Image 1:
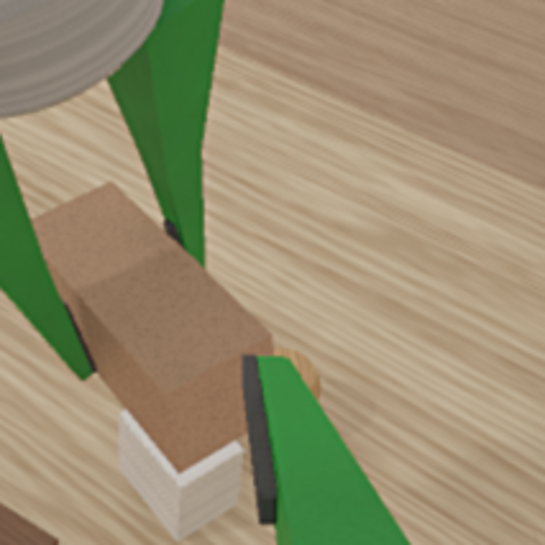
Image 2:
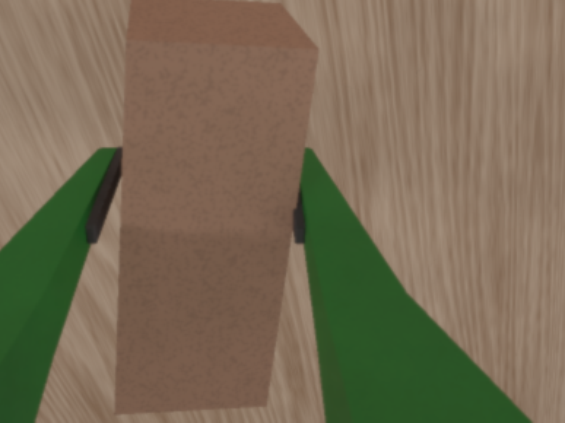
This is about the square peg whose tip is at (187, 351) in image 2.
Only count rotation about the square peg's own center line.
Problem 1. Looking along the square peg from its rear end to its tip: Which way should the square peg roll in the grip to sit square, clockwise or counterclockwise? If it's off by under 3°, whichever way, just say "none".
clockwise
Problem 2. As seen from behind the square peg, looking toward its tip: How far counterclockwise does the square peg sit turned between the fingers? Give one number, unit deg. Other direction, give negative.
8
